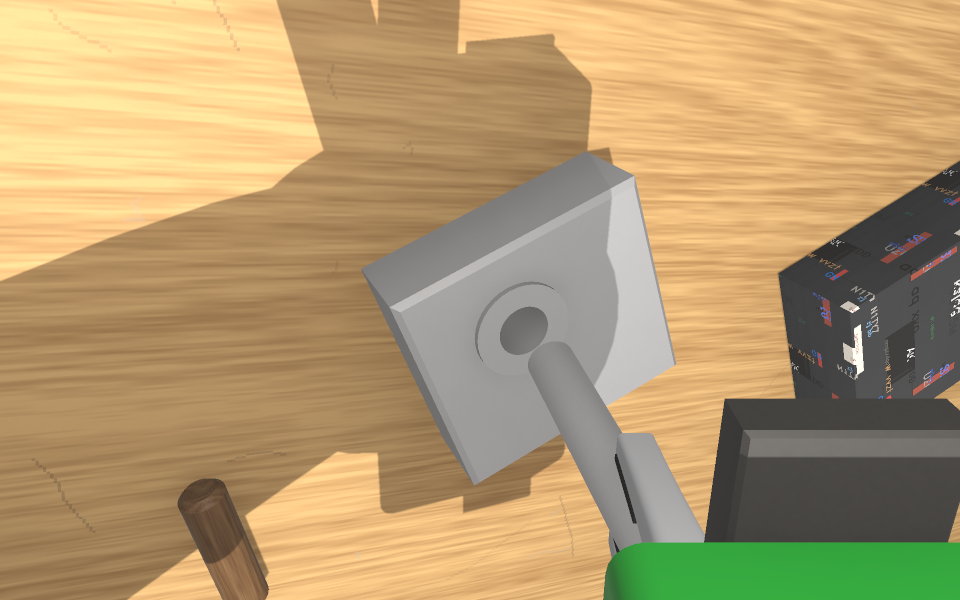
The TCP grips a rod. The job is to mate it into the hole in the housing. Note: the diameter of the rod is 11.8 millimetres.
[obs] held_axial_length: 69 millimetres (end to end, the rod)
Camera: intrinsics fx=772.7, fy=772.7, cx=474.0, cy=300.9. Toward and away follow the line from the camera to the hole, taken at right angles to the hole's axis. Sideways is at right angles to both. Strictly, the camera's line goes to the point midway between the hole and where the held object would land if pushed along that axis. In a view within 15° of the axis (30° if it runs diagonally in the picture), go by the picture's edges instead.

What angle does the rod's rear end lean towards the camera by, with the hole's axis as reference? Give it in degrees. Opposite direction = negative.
+3

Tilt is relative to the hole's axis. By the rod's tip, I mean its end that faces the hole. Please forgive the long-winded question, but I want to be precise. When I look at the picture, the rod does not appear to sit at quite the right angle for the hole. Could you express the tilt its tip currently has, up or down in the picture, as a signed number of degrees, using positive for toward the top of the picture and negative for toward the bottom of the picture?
+11°

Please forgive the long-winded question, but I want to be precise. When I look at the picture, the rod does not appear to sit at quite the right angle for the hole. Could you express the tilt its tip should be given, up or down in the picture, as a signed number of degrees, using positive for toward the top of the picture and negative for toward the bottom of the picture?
-11°

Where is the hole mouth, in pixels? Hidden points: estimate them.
(524, 331)

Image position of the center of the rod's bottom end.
(550, 361)

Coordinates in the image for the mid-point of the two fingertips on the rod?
(629, 488)

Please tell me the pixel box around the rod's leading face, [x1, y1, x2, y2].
[528, 341, 573, 380]

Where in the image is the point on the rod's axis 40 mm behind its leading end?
(613, 474)

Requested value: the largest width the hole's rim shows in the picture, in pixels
54 px

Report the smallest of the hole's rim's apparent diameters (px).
41 px

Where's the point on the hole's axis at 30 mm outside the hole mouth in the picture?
(583, 389)

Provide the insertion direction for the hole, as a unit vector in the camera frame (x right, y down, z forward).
[-0.41, -0.42, 0.81]

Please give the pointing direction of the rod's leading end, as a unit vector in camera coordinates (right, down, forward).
[-0.24, -0.51, 0.83]

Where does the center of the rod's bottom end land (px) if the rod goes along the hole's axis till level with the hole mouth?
(521, 332)
